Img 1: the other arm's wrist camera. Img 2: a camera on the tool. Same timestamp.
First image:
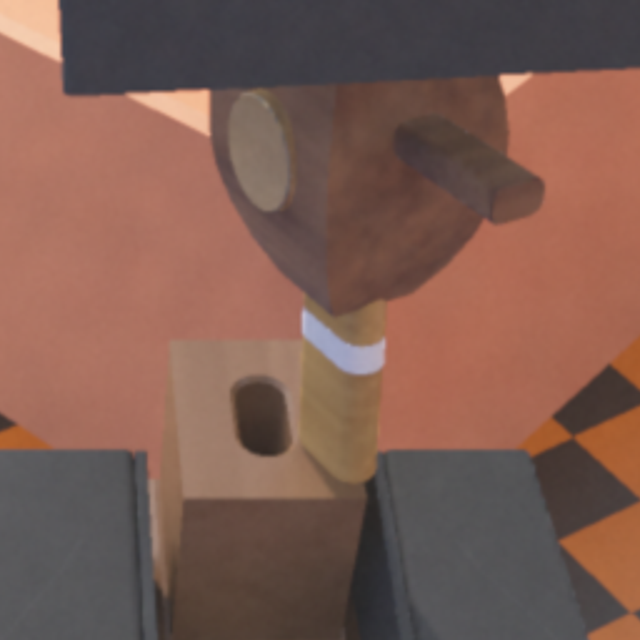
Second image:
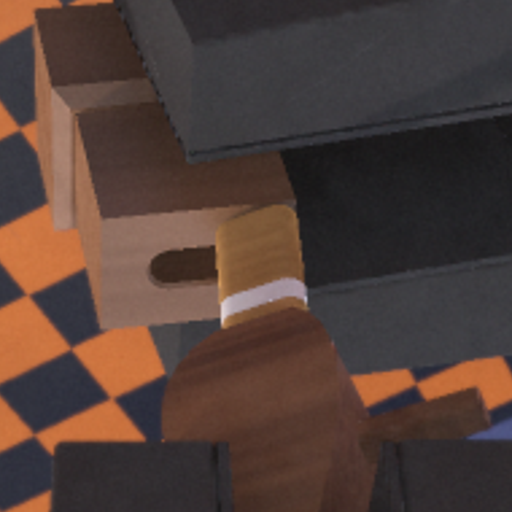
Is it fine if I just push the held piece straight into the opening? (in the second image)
No. Swing the held piece's rear end 8 degrees right, pivoting on its leading end. Turn it 25 degrees clockwise, as seen from its rear end. Move the held piece 4.6 mm left and 2.4 mm farther from the camera. Then guide it straight in.
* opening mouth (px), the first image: (263, 415)
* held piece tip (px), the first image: (336, 455)
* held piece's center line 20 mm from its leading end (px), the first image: (354, 118)
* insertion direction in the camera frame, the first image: [0.00, 0.72, 0.70]
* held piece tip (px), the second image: (255, 224)
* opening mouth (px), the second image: (196, 266)
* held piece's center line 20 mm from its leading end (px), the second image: (277, 451)
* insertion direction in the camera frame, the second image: [-0.14, -0.73, 0.66]
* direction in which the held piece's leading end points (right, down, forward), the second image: [-0.01, -0.78, 0.63]
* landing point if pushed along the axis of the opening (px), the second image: (254, 219)
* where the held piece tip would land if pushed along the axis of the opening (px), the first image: (335, 461)
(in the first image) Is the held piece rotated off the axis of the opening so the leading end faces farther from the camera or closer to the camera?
closer
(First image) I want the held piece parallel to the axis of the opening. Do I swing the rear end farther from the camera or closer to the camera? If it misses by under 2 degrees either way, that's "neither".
closer
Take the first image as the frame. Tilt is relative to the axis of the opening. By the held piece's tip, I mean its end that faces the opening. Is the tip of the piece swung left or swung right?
It's swung right.
